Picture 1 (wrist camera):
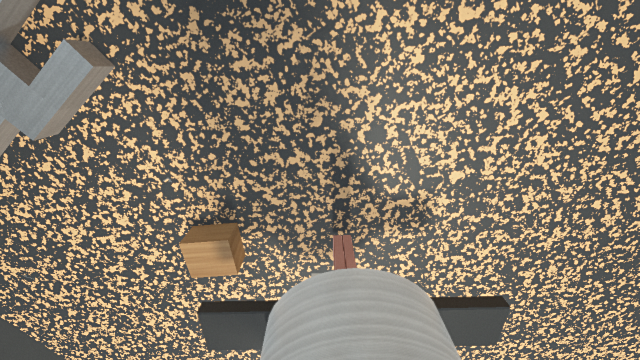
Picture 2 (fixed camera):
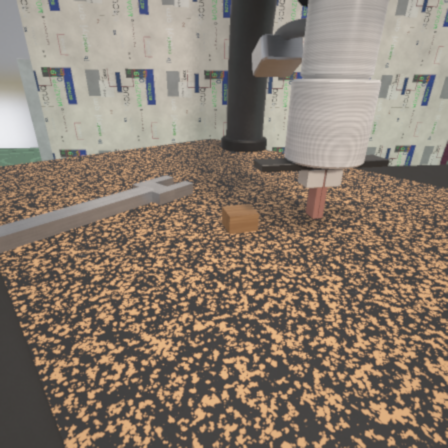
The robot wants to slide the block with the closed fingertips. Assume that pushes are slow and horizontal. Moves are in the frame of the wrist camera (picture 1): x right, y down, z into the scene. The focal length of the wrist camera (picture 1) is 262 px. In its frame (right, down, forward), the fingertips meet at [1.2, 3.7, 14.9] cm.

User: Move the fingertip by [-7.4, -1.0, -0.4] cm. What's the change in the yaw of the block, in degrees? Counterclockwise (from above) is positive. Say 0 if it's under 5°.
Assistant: 40

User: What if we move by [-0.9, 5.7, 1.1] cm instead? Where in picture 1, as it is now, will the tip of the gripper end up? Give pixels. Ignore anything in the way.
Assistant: [325, 333]
